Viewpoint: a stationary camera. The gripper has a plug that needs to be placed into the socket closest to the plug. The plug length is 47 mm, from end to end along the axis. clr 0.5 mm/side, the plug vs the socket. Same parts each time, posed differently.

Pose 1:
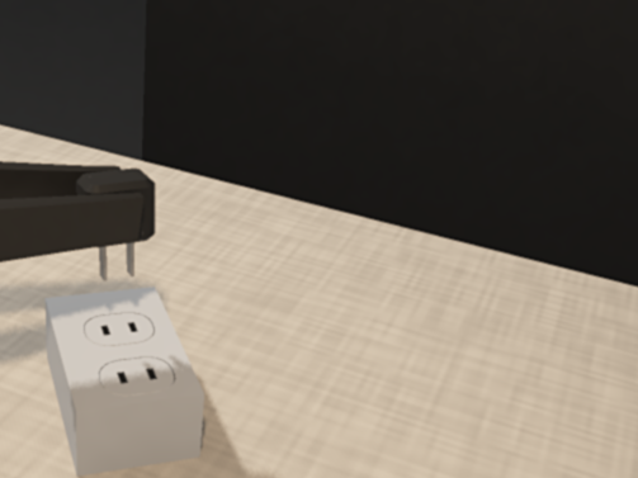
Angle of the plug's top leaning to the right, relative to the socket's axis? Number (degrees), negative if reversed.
-1
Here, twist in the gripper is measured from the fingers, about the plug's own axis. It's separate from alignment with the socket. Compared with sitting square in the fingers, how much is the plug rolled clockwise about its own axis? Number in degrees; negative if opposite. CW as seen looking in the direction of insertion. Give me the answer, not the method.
0
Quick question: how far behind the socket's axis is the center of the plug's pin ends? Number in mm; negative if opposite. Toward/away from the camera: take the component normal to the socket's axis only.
-2
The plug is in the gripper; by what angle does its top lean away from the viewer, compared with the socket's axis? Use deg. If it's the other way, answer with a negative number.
6
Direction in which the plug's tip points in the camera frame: [-0.03, 0.92, 0.39]
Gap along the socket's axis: 29 mm

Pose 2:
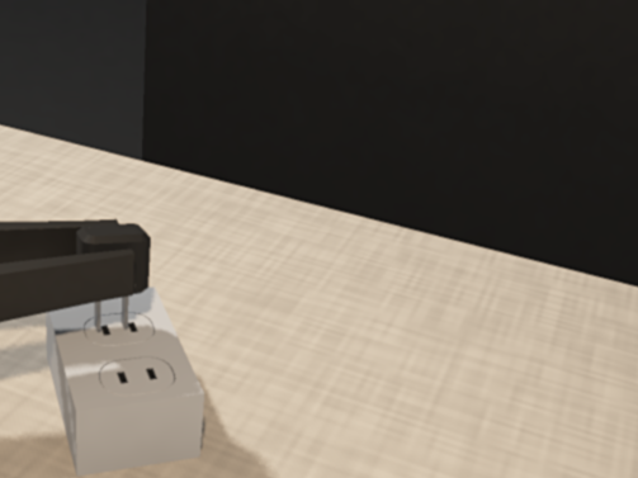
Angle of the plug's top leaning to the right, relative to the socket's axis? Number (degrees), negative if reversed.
1
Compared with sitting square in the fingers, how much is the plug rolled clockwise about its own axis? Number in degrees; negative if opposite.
0
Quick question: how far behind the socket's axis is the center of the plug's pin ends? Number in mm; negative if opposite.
0
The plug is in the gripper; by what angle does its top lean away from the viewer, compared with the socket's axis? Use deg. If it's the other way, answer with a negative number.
10
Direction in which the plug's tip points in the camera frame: [-0.06, 0.95, 0.31]
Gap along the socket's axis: 1 mm

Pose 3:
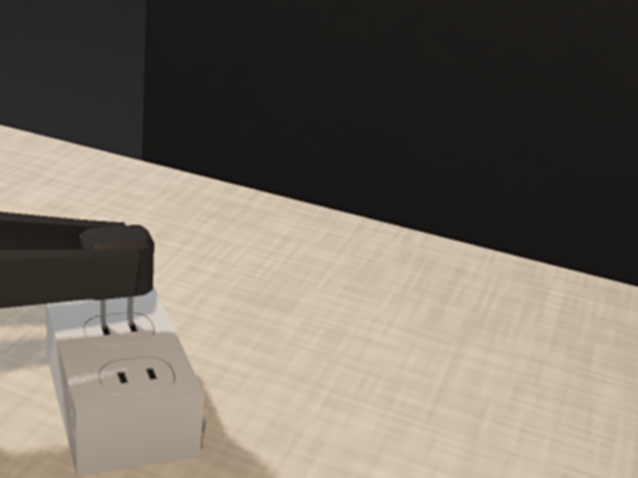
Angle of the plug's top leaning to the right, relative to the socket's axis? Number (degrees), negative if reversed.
0
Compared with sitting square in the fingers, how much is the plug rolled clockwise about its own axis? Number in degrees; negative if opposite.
0
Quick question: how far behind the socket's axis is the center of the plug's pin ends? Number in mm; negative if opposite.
3
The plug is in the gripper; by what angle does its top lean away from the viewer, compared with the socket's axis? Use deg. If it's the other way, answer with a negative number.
1
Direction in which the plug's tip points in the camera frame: [-0.05, 0.89, 0.46]
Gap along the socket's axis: 0 mm

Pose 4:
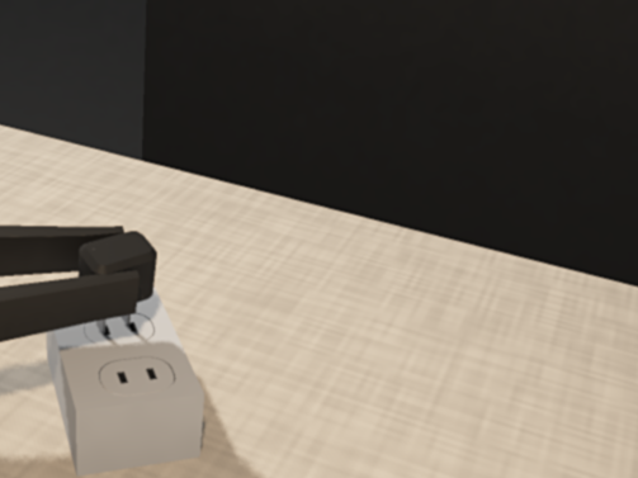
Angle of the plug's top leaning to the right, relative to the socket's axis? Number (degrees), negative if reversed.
3
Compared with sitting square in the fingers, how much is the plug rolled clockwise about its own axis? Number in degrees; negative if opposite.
-16
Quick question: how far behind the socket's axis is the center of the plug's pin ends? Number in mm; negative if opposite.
1
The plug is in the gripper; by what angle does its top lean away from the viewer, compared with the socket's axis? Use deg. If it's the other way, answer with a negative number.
-11
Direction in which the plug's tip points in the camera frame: [-0.12, 0.77, 0.63]
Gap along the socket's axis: 2 mm

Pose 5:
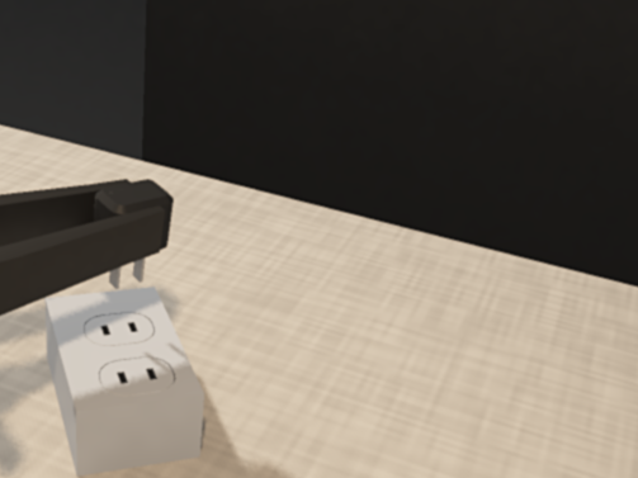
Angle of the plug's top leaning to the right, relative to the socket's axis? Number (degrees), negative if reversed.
4
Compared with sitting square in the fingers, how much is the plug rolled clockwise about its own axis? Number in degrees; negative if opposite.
0
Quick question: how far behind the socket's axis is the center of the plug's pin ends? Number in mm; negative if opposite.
3
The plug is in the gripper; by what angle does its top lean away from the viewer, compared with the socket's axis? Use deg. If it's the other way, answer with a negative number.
-3
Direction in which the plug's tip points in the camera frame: [-0.13, 0.85, 0.51]
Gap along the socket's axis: 23 mm

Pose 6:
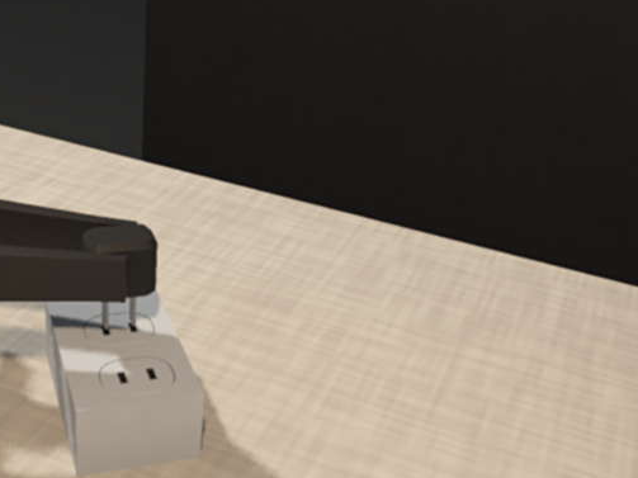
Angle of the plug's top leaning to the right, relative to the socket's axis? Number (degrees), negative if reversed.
0
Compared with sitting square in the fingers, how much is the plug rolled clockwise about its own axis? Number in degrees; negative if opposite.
-21
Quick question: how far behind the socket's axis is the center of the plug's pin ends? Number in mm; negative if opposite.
0
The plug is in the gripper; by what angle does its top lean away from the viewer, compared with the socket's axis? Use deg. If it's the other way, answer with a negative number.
0
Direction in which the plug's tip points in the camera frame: [-0.06, 0.88, 0.48]
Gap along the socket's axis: 2 mm

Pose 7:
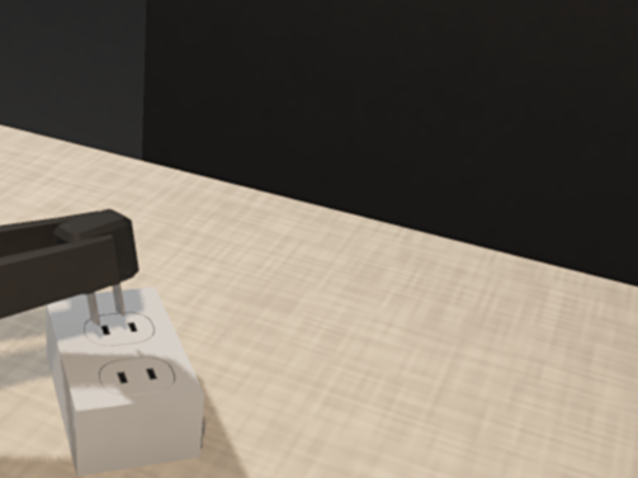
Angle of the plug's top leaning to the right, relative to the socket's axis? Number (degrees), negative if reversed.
-9
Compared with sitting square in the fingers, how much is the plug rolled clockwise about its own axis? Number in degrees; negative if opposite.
-18
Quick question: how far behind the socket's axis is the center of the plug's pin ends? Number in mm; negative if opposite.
-11
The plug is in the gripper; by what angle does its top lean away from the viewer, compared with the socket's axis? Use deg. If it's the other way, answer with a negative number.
6
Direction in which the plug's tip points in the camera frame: [0.11, 0.92, 0.39]
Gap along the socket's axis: 13 mm
